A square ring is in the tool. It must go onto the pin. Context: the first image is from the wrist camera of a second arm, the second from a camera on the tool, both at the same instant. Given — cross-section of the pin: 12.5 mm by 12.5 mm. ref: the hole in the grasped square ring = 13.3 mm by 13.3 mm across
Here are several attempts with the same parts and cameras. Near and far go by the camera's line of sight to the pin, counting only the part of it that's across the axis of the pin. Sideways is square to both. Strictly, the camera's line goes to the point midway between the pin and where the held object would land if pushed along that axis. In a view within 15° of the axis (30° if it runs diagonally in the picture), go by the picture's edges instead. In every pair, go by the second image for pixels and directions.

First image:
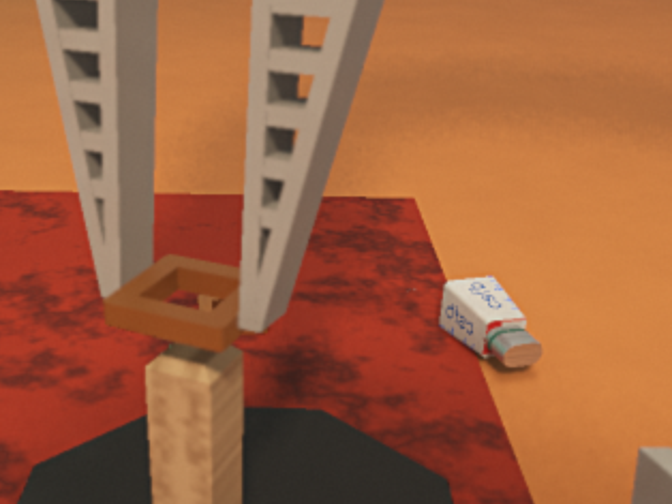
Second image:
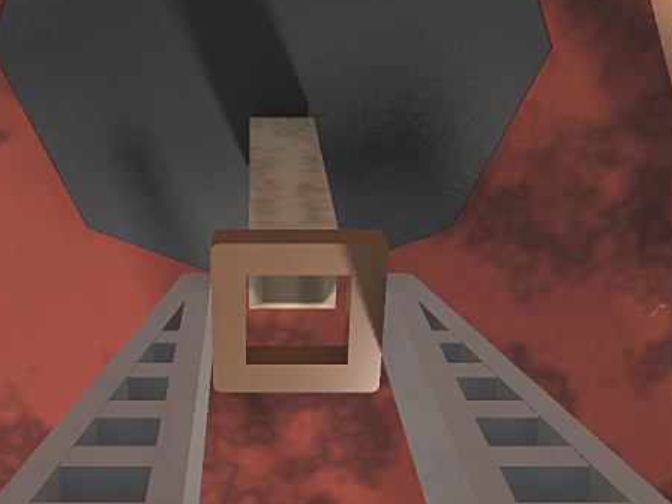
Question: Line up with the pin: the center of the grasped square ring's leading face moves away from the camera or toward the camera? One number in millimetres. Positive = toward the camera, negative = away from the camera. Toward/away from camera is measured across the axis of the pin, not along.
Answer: 0.0
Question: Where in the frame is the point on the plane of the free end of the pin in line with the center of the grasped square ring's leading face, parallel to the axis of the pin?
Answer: (293, 277)

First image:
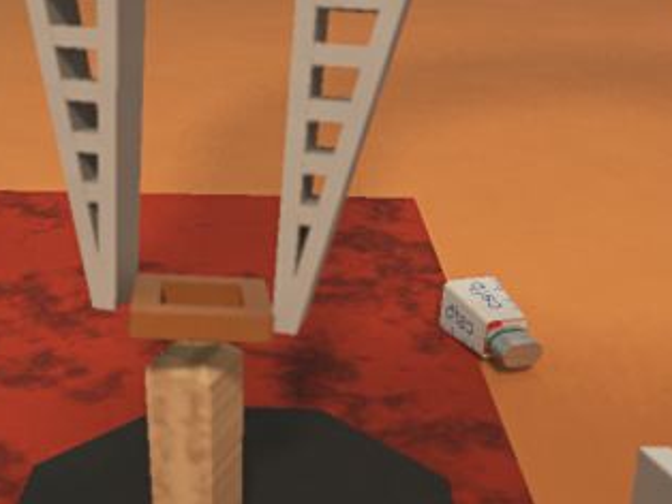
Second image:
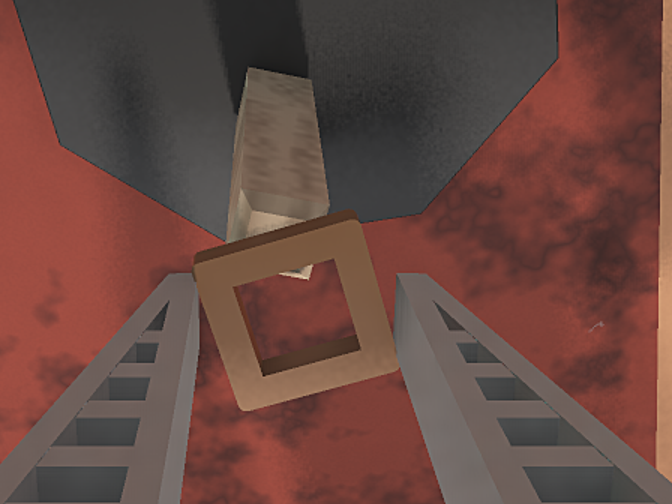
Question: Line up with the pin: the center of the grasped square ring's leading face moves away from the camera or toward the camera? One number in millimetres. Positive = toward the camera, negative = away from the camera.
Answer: +4.7
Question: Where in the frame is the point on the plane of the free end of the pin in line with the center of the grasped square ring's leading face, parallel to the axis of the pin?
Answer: (294, 270)

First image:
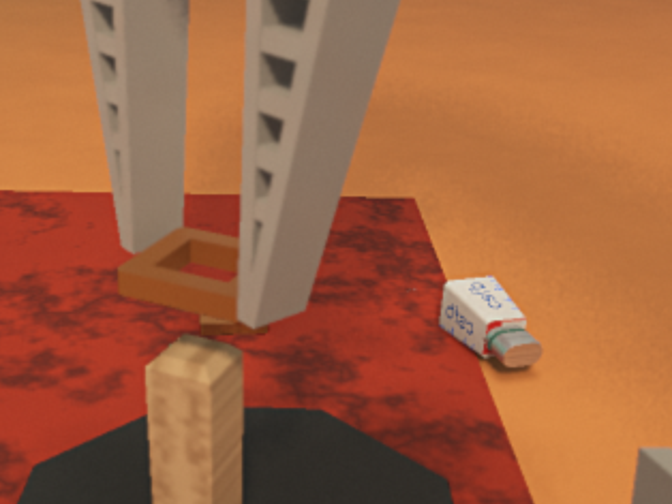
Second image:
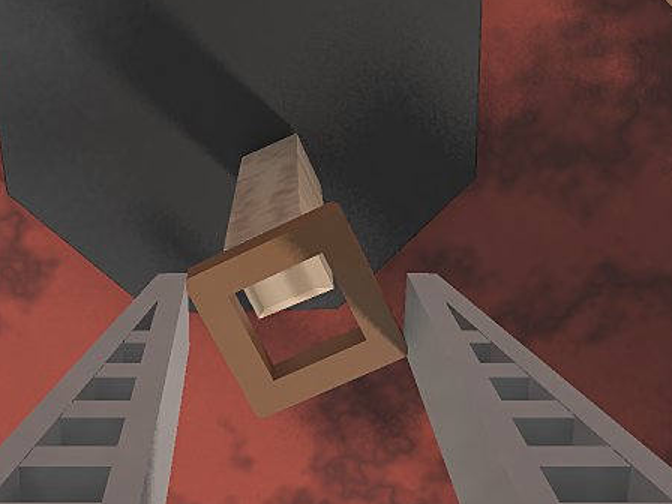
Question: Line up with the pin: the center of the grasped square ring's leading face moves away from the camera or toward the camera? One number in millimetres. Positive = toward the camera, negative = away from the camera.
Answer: -1.3
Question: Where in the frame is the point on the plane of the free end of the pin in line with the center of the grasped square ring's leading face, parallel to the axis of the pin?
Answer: (295, 266)

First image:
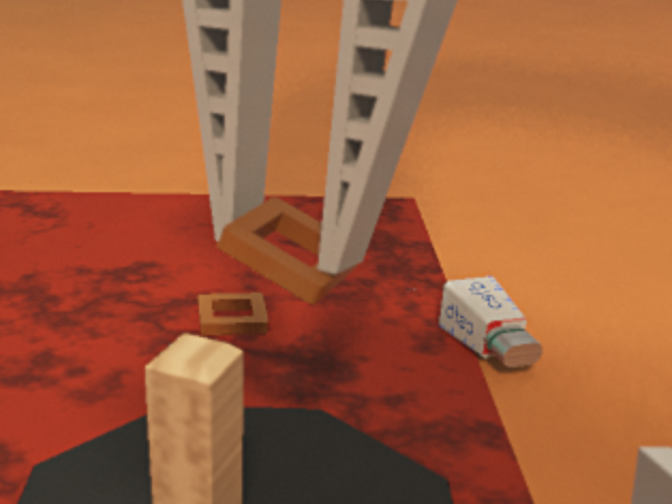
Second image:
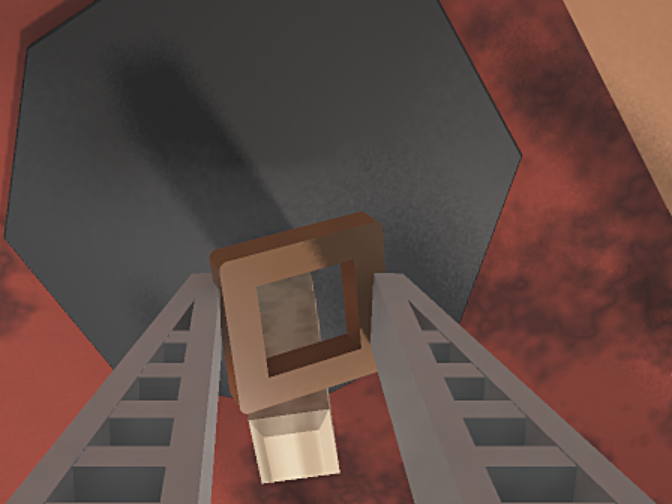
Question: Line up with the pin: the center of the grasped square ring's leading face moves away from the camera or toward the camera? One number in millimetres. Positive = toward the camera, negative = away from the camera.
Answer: -30.6
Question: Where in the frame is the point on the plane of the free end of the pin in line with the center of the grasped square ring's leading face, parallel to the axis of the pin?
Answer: (295, 280)

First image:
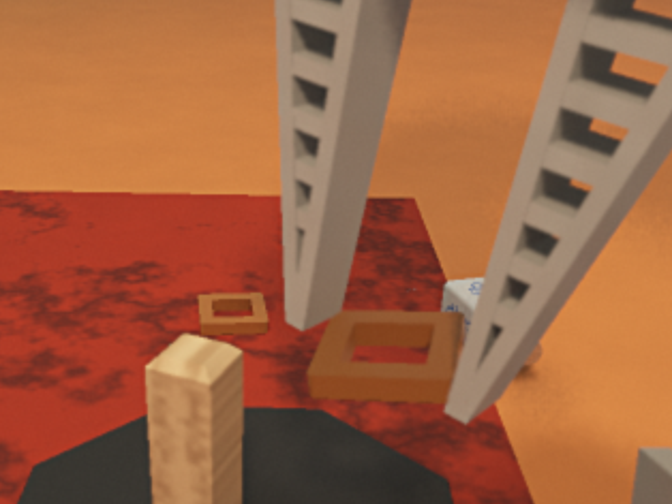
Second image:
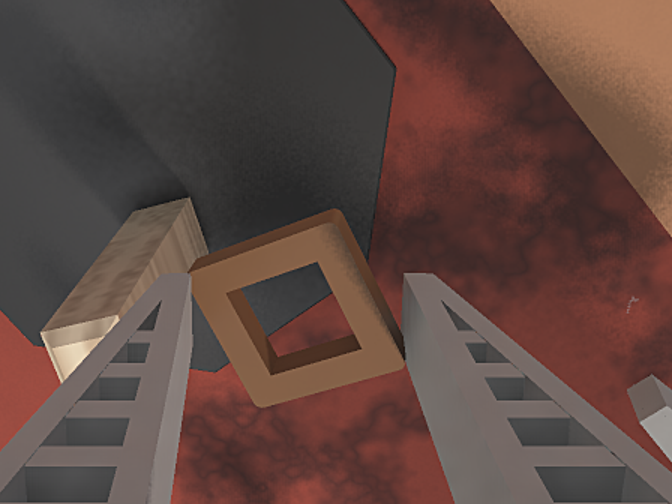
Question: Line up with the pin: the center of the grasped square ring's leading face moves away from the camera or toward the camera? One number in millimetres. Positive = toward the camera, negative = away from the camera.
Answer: -24.1
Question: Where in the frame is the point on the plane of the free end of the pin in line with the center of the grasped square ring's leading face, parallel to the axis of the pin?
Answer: (301, 293)
